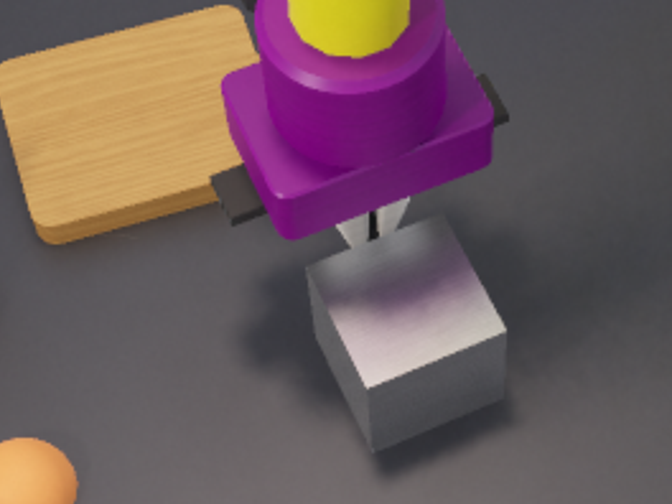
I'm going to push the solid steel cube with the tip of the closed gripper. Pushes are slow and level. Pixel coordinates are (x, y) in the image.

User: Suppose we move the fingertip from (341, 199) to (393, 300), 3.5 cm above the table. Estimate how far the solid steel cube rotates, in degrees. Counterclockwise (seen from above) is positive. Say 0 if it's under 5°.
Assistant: 0
